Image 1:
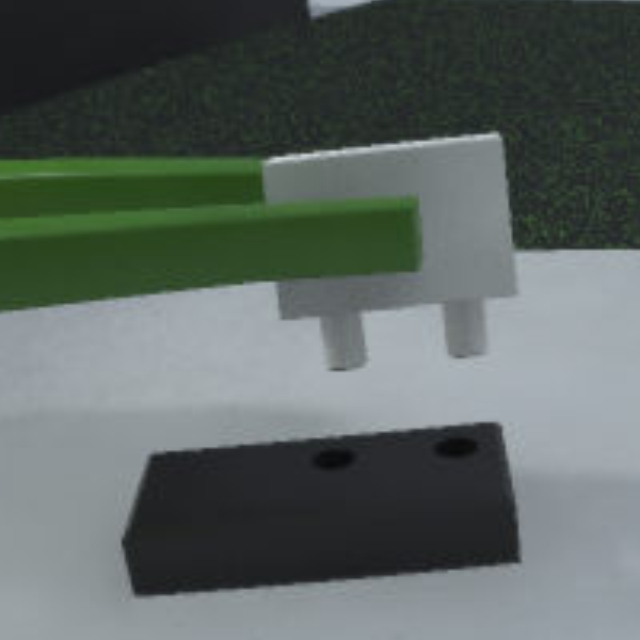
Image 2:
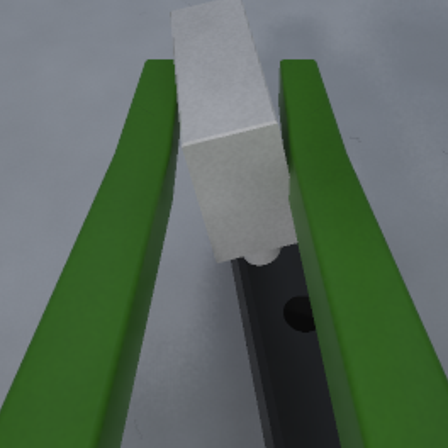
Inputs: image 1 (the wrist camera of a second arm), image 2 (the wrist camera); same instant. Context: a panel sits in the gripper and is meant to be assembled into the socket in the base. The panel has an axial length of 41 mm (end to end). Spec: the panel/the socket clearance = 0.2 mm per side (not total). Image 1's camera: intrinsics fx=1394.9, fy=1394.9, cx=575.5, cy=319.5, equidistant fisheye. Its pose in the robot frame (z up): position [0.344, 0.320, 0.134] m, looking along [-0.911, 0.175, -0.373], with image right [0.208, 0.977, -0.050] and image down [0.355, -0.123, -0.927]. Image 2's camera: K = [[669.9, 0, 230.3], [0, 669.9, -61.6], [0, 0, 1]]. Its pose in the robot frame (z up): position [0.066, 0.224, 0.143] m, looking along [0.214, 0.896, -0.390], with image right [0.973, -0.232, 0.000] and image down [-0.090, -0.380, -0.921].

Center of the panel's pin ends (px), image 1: (407, 360)
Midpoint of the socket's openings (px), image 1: (394, 453)
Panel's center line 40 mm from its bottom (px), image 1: (383, 152)
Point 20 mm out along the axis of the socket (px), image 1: (383, 357)
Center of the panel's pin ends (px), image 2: (252, 206)
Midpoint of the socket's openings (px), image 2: (290, 267)
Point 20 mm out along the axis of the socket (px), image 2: (293, 200)
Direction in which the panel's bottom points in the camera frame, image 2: [0.19, 0.88, 0.43]
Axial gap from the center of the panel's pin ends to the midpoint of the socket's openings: 15.6 mm
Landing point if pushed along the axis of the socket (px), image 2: (252, 257)
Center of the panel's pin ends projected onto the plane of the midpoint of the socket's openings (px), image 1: (415, 432)

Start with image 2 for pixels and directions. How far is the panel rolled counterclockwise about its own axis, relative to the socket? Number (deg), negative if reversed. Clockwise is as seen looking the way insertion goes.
-2

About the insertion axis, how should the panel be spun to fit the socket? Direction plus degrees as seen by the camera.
CCW 2°

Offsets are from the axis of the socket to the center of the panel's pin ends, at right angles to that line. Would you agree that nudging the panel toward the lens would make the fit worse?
No

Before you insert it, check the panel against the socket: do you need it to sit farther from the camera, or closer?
Closer

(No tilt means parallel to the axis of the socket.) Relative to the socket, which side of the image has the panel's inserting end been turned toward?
Right

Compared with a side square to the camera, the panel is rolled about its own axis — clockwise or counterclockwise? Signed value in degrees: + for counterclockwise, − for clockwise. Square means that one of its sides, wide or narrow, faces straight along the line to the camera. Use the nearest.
-2

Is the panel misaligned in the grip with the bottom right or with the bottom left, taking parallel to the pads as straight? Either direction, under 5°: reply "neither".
Right

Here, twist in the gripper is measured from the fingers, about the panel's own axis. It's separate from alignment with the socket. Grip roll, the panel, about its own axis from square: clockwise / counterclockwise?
Counterclockwise

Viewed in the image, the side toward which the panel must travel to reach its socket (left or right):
Right

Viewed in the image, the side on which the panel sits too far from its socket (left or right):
Left

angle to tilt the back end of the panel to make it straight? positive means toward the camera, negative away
-4°

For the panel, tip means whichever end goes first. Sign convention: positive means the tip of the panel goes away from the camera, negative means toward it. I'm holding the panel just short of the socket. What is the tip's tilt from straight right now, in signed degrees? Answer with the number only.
4

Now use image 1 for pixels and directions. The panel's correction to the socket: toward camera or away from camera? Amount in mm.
Toward camera, 8.1 mm.

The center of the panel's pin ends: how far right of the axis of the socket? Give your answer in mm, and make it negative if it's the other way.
4.4

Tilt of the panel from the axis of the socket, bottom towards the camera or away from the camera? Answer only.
Towards

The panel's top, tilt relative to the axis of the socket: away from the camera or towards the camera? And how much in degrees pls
Away, 12°
